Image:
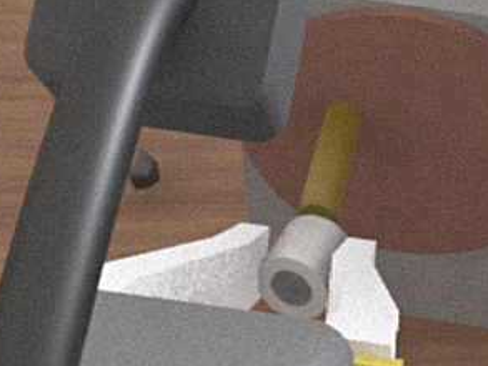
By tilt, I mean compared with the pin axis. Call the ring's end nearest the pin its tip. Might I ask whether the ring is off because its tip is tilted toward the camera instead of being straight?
No

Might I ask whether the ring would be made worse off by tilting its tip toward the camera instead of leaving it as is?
No

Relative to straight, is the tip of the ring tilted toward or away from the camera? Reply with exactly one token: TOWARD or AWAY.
AWAY

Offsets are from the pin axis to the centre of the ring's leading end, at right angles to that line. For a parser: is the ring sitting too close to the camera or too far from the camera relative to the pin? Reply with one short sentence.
It is too far from the camera.

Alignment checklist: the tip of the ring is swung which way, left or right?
right

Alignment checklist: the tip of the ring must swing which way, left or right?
left

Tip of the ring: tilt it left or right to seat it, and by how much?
Left by 12°

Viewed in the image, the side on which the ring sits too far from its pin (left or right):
Right
